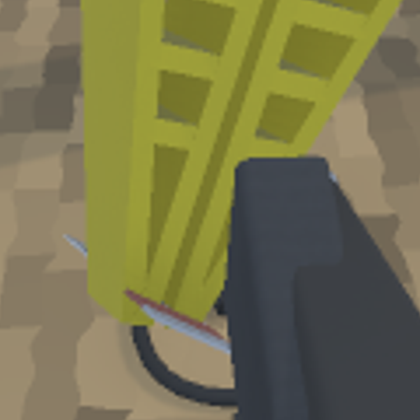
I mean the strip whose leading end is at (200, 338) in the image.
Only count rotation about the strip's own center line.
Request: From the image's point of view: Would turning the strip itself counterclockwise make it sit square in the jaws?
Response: Yes
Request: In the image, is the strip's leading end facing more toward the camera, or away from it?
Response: Toward
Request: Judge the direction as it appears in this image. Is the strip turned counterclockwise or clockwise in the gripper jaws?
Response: Clockwise
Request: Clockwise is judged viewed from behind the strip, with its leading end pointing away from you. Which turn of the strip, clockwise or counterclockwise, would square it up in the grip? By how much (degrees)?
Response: Clockwise, 15.9°
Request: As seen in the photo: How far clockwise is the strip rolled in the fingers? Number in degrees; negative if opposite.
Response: +15.9
